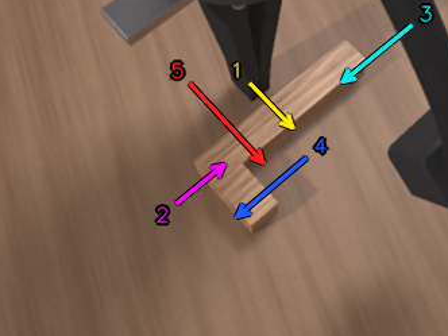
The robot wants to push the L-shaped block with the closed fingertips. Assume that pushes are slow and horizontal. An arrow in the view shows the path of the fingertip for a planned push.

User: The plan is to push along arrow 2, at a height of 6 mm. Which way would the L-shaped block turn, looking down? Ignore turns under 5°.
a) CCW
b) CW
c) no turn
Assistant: c
